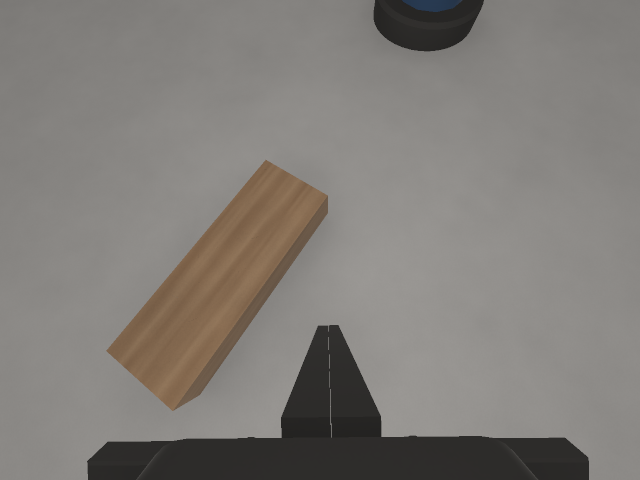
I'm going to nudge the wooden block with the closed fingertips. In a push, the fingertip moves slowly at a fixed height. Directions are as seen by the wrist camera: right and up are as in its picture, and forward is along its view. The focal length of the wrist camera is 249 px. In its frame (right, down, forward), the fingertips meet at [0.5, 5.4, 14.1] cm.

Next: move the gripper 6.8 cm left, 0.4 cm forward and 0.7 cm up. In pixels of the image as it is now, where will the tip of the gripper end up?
[211, 320]

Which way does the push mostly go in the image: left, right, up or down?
left

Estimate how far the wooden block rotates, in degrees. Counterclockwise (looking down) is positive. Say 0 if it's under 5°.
-21
